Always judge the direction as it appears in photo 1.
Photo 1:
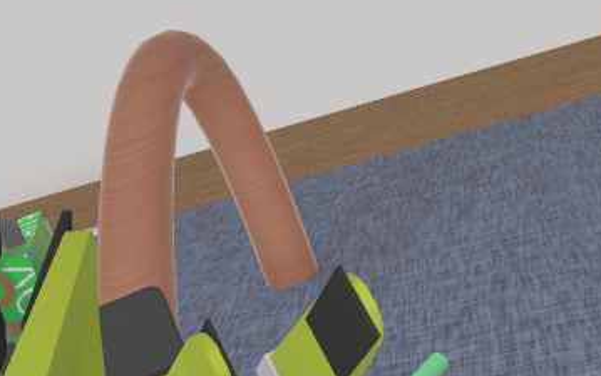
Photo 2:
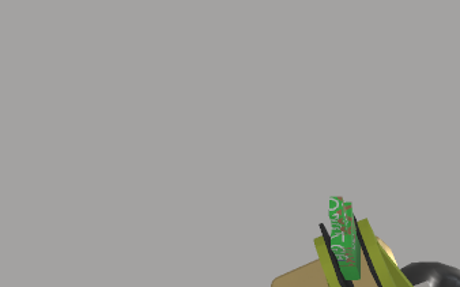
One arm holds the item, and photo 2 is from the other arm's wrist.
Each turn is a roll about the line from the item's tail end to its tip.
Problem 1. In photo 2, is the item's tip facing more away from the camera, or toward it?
toward
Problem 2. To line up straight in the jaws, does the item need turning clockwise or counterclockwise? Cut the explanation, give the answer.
clockwise
